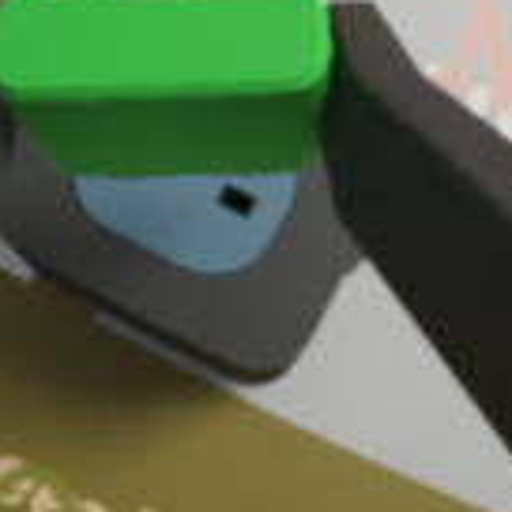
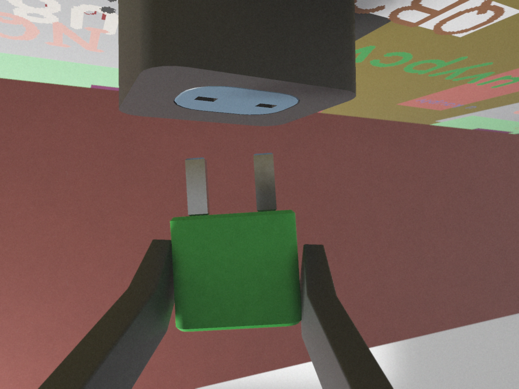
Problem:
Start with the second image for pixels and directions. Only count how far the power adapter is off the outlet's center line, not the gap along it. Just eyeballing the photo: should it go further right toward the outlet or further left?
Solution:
It should go further right.

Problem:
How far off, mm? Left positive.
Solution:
2.8 mm

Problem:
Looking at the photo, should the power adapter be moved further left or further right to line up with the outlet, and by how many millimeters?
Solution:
Further right, 2.8 mm

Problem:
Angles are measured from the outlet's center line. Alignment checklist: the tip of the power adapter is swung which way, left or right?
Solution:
left

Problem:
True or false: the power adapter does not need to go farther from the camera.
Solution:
False

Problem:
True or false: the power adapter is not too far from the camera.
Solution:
True

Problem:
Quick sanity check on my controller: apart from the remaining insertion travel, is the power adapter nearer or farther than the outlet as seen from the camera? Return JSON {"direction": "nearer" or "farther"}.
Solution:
{"direction": "nearer"}
